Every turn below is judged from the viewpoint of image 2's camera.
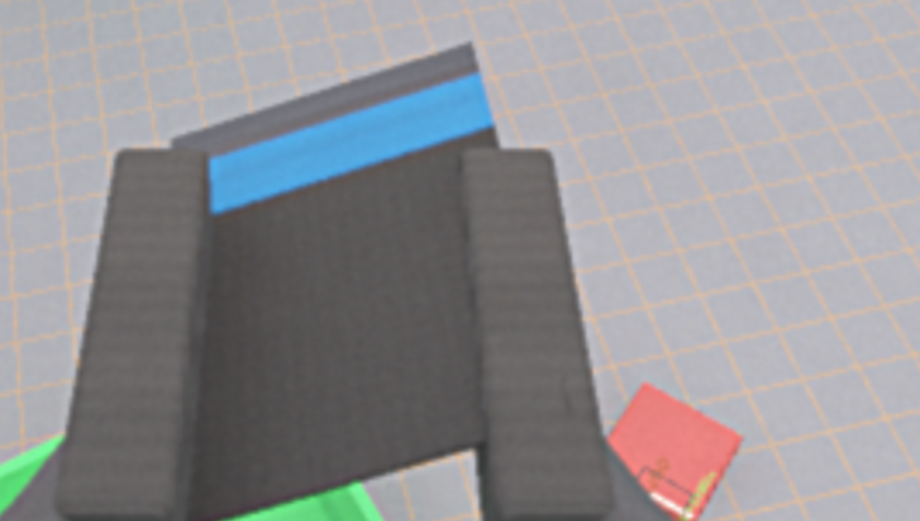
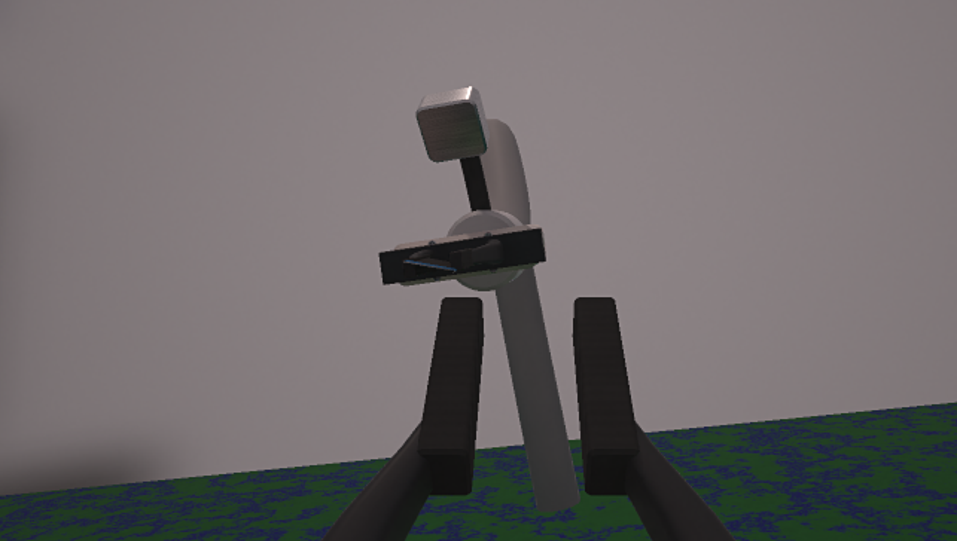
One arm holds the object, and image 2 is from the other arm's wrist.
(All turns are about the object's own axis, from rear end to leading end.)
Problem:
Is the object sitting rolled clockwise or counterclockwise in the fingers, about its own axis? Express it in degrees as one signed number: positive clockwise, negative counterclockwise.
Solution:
18.8
